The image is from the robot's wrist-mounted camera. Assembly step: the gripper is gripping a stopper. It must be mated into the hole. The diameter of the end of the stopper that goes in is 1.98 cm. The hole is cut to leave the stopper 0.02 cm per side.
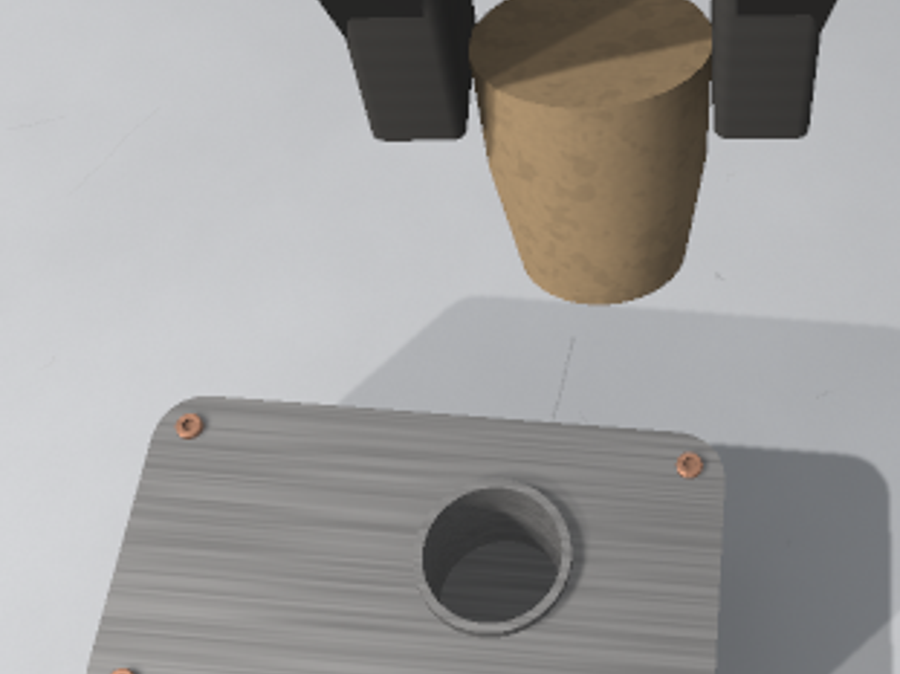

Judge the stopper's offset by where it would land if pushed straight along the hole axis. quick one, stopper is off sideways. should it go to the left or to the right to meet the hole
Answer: to the left
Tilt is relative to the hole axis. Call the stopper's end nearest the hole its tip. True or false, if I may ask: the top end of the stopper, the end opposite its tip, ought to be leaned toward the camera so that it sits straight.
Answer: True
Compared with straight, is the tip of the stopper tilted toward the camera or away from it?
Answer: The tip is tilted 20° toward the camera.
